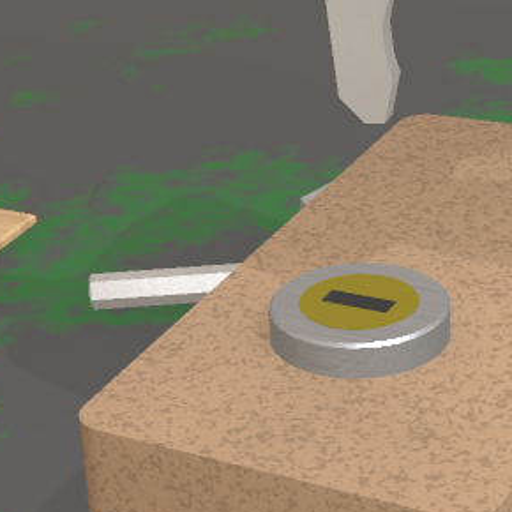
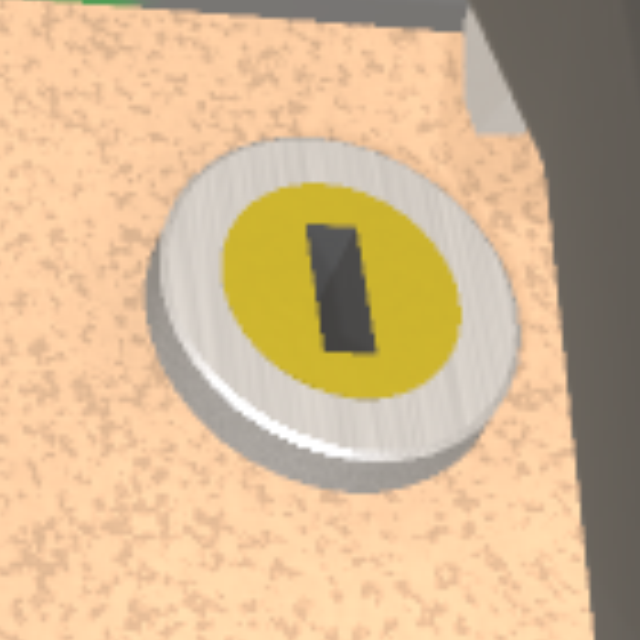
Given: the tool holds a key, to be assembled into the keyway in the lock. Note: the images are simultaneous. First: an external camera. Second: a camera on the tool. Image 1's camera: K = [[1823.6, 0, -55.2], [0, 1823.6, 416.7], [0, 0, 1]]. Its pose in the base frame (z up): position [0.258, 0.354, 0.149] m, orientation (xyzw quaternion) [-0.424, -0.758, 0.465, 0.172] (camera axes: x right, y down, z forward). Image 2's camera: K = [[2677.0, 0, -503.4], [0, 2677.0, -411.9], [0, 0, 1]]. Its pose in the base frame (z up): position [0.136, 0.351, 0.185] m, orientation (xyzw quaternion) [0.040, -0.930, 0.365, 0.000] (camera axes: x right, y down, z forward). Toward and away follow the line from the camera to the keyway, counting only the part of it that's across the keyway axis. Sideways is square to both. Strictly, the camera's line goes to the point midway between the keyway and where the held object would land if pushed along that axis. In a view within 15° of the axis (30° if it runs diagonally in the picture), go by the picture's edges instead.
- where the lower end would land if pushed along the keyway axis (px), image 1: [381, 297]
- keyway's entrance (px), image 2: [340, 288]
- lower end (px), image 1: [378, 119]
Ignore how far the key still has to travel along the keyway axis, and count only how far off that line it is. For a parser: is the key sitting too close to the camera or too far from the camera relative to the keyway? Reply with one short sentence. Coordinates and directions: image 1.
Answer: It is too far from the camera.
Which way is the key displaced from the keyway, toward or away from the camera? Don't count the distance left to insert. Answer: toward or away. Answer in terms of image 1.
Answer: away
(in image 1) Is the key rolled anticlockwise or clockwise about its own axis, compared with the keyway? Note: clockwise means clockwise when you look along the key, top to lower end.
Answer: anticlockwise
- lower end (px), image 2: [493, 116]
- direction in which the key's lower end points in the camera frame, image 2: [0.00, 0.75, 0.66]
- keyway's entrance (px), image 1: [358, 301]
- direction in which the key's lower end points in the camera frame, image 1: [0.23, 0.85, 0.48]
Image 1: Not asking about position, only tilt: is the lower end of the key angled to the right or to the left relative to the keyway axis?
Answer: right
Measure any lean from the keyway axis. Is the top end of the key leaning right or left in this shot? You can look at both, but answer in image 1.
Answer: Left.
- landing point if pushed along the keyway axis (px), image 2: [375, 323]
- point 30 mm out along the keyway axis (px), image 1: [353, 47]
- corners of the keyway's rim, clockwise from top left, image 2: [304, 223], [356, 227], [377, 355], [323, 351]
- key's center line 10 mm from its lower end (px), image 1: [367, 30]
